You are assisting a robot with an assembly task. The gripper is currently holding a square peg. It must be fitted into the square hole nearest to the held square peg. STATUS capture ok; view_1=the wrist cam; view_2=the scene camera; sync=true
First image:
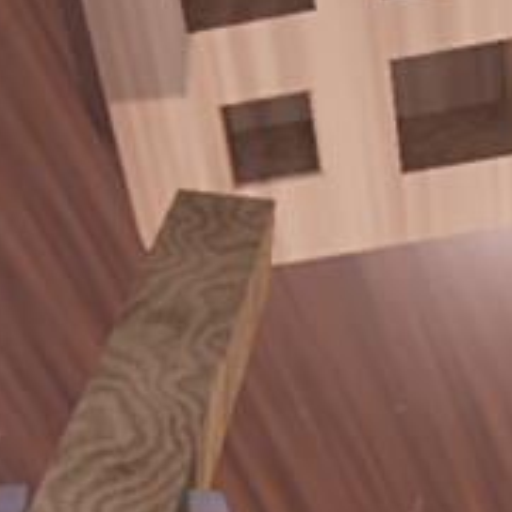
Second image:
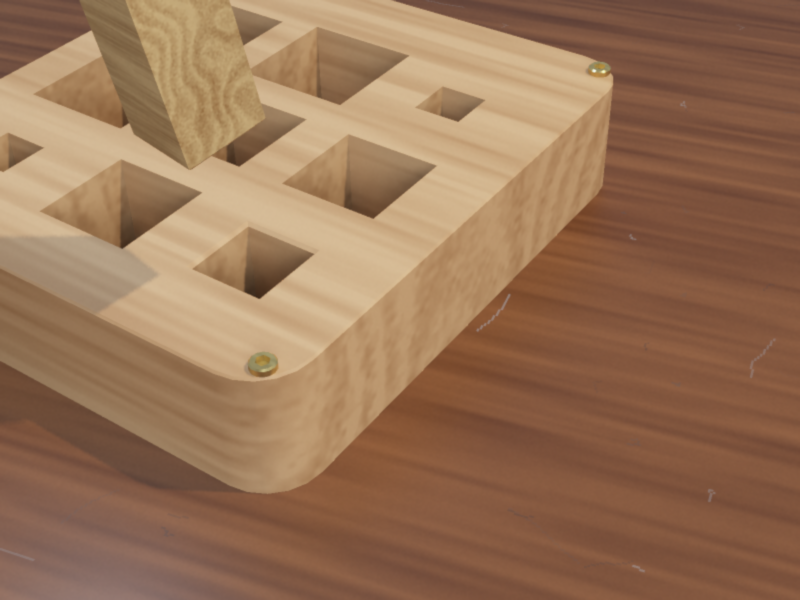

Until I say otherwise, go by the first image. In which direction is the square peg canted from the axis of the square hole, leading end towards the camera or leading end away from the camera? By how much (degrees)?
away, 2°

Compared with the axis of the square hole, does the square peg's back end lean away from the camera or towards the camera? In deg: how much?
towards, 2°

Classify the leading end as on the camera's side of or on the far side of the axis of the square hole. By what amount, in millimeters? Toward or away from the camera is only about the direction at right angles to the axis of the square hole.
far side, 1.0 mm

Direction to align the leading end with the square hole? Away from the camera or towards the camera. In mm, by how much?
towards, 1.0 mm

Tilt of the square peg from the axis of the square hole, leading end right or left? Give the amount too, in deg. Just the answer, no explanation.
right, 11°

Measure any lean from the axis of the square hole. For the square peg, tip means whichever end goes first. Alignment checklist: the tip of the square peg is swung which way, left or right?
right

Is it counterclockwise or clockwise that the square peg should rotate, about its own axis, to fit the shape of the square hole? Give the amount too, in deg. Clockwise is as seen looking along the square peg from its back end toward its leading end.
counterclockwise, 13°

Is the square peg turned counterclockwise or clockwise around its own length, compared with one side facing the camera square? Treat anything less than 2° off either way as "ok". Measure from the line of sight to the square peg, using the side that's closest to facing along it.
counterclockwise
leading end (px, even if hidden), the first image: (225, 235)
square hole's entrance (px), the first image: (271, 140)
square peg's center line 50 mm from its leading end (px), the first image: (161, 406)
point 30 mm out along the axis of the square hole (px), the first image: (279, 219)
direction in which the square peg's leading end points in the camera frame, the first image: [0.20, -0.58, 0.79]
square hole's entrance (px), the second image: (253, 258)
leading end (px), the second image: (200, 130)
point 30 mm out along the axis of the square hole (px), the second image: (237, 117)
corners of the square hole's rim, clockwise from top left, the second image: (191, 265), (247, 223), (314, 250), (259, 296)
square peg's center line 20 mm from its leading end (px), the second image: (164, 27)
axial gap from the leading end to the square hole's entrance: 32.1 mm
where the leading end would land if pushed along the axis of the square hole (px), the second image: (221, 283)
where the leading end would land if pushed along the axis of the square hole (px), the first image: (222, 149)

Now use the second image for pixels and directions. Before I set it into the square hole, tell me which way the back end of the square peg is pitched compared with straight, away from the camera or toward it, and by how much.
Toward the camera by 5°

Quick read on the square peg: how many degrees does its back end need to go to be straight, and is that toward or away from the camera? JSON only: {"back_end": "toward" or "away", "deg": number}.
{"back_end": "away", "deg": 5}
